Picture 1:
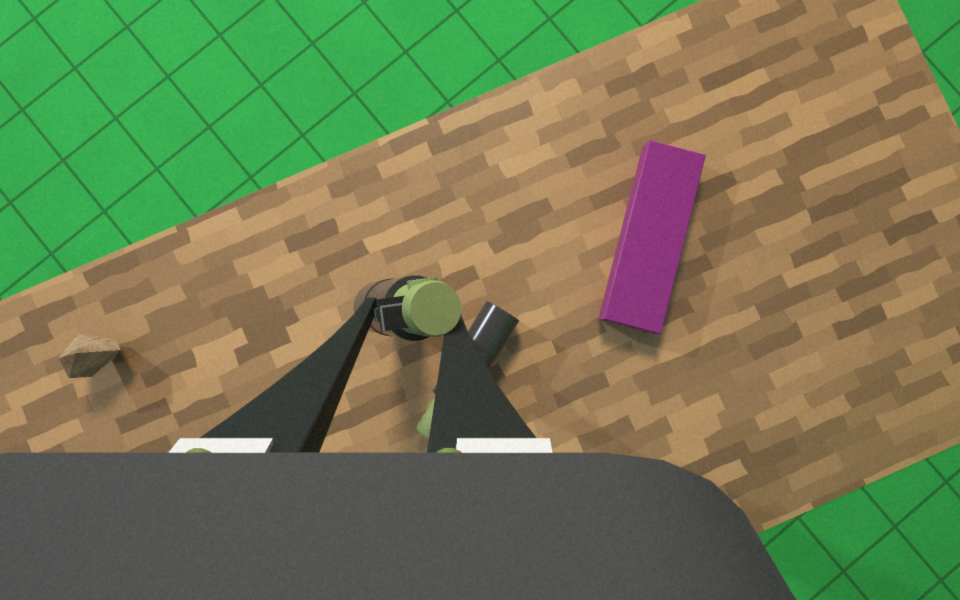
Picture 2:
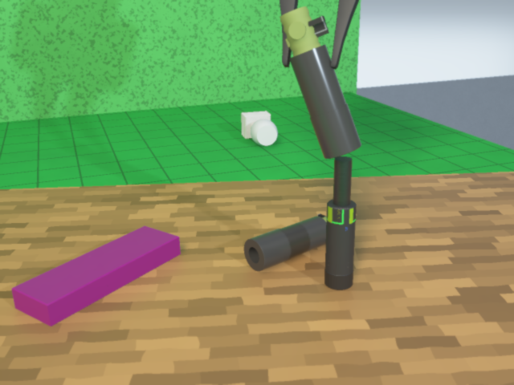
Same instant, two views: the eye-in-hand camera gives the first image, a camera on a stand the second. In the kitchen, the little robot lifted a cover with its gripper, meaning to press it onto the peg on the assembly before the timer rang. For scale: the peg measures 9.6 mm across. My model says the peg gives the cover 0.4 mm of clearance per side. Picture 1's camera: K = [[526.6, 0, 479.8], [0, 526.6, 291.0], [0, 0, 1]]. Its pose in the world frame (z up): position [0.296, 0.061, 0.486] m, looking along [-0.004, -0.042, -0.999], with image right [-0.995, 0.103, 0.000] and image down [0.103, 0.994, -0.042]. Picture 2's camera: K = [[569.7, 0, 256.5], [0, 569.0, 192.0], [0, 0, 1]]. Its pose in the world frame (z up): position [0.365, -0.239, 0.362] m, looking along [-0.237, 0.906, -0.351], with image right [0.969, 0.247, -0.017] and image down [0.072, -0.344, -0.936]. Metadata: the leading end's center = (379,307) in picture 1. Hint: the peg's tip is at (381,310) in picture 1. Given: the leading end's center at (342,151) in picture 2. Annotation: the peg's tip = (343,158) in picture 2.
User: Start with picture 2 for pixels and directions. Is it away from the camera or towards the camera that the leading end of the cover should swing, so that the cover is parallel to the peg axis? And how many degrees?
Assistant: 5.7 degrees away

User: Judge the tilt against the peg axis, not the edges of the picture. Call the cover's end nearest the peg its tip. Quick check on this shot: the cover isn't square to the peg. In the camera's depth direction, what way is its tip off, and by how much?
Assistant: Toward the camera, 5.7°

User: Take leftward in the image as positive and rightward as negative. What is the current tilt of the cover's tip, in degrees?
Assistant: -21.2°

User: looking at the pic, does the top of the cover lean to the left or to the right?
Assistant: left

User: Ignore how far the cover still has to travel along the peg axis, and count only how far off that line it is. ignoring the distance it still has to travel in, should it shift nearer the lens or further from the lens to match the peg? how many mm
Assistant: further from the lens, 1 mm

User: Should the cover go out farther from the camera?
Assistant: Yes
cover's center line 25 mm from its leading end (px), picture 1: (393,307)
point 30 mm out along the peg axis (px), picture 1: (365,310)
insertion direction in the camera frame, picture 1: [0.00, 0.04, 1.00]
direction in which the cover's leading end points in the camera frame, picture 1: [-0.37, 0.02, 0.93]
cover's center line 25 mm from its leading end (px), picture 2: (327,107)
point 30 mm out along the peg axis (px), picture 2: (345,103)
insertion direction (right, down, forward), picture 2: [0.02, 0.94, 0.35]
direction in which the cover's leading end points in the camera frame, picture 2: [0.36, 0.91, 0.19]
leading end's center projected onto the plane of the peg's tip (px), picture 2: (342,159)
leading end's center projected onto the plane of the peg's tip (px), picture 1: (381,307)

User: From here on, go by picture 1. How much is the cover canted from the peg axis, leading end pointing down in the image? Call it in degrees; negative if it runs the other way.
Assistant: -1.0

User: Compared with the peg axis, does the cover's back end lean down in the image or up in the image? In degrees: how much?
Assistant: 1.0 degrees down
